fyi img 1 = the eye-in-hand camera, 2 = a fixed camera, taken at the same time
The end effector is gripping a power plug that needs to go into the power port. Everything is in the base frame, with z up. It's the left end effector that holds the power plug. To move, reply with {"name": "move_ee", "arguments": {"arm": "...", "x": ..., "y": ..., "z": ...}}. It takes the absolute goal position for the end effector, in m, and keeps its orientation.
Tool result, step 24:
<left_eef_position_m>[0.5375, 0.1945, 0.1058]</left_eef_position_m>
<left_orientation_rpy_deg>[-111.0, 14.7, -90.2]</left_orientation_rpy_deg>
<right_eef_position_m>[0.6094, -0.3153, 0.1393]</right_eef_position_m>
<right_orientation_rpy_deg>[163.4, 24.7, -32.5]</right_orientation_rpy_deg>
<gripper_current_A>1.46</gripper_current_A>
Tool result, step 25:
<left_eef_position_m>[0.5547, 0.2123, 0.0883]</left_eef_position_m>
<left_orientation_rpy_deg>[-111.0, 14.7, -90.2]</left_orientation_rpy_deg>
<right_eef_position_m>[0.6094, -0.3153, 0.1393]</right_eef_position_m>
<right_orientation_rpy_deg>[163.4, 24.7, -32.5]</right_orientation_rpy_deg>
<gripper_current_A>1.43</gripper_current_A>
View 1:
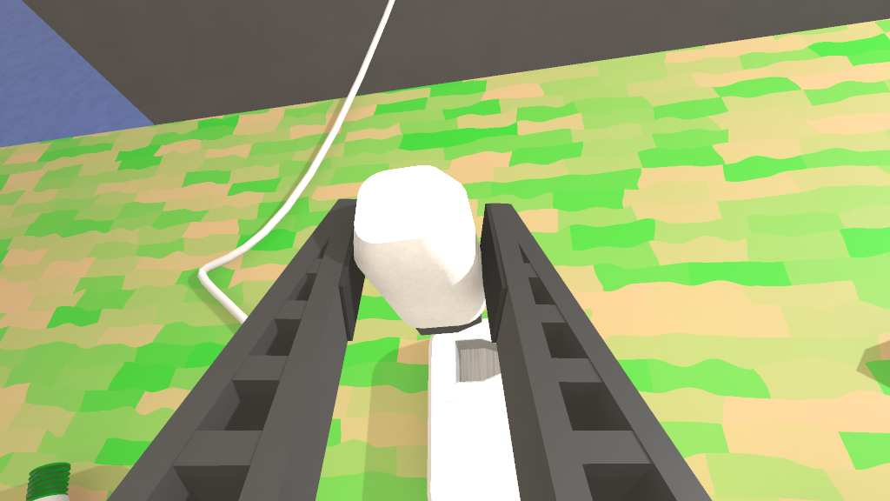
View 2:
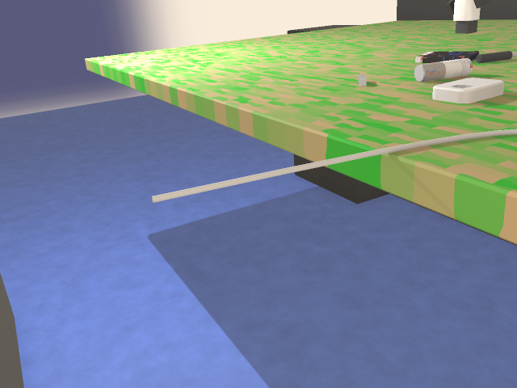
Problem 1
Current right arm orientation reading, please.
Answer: [163.4, 24.7, -32.5]

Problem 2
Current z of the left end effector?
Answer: 0.0883 m

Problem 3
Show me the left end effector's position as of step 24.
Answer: [0.5375, 0.1945, 0.1058]
